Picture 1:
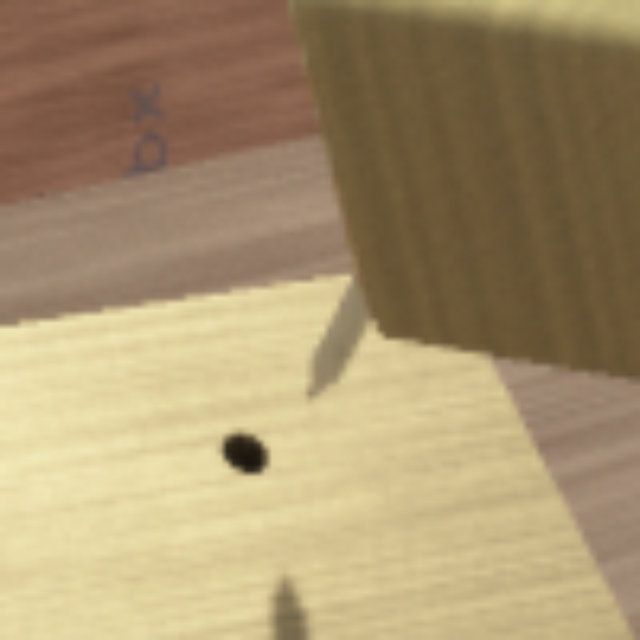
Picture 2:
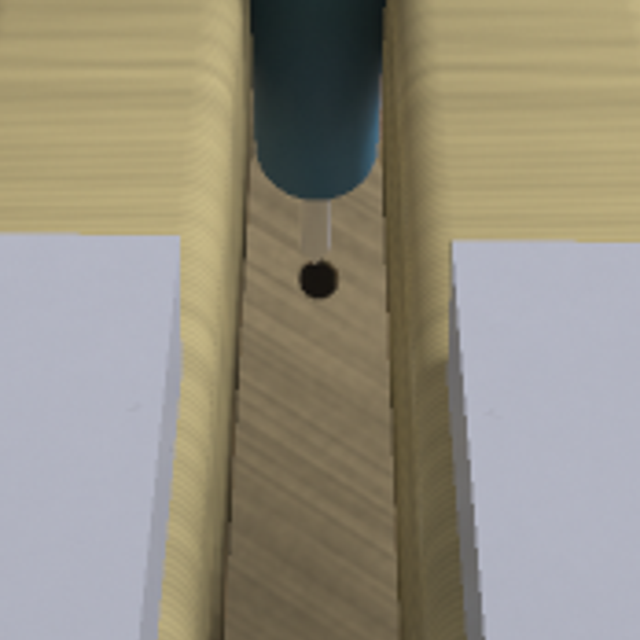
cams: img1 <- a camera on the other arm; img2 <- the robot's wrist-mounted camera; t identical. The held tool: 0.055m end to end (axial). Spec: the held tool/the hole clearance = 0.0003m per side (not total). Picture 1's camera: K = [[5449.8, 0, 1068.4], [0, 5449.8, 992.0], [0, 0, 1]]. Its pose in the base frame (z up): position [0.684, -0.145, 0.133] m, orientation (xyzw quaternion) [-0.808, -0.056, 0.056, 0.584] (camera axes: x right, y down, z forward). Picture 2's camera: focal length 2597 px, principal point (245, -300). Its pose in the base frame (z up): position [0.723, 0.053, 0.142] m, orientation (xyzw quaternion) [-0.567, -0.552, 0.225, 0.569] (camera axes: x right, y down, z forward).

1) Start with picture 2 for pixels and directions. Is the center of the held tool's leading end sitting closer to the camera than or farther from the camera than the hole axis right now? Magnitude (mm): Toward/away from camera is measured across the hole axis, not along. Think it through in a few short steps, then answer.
Picture 2: tip at (315, 262), hole at (318, 279)
Picture 1: tip at (310, 397), hole at (245, 453)
Let g be the gap along the axis, d the offset away from picture 2's camera, and s the offset to the right in picture 2
s ≈ -0.2 mm
In picture 2 it looks 1.0 mm out along the axis: 0.38 g + 0.93 d = 1.0
In picture 1 it looks 4.2 mm out along the axis: 0.65 g + 0.17 d + 0.74 s = 4.2
Solving: g = 7.2 mm, d = -1.9 mm
=> 1.9 mm closer
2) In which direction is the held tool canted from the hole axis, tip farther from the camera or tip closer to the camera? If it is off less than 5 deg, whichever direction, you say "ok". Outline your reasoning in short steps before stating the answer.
If it were straight, the held tool would be seen about 23° from end-on
It's seen about 23° from end-on
Its rear end leans 23 - 23 = 0°
=> ok
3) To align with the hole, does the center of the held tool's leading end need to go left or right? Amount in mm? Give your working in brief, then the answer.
Tip at (315, 262), hole at (318, 279)
Gap along the axis ≈ 7.0 mm
Pushed straight in, it lands at (314, 306)
Its miss has a component of 2.9 px left
Scale that way ≈ 15.96 px/mm
Offset = 2.9 / 15.96 = 0.2 mm
=> 0.2 mm right
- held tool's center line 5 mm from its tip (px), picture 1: (340, 341)
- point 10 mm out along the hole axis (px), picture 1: (302, 342)
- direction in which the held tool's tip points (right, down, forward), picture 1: [-0.41, 0.51, 0.76]
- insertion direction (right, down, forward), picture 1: [-0.41, 0.51, 0.76]
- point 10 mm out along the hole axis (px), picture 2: (318, 214)
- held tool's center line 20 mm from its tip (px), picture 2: (316, 117)
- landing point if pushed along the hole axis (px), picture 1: (270, 475)
